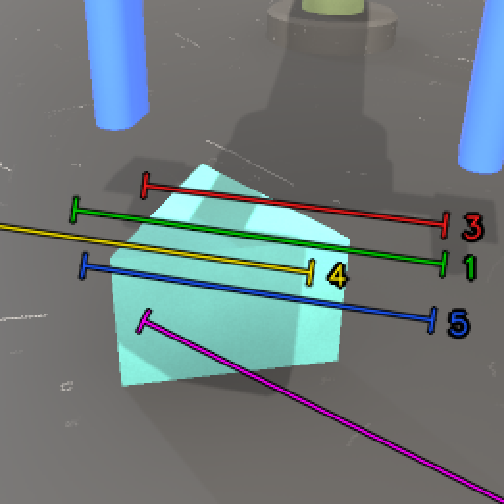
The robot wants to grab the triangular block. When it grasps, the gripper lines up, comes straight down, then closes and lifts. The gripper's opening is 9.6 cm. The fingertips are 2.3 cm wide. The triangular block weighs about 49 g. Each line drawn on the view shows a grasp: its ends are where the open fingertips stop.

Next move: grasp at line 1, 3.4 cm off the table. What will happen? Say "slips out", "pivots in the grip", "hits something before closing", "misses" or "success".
success
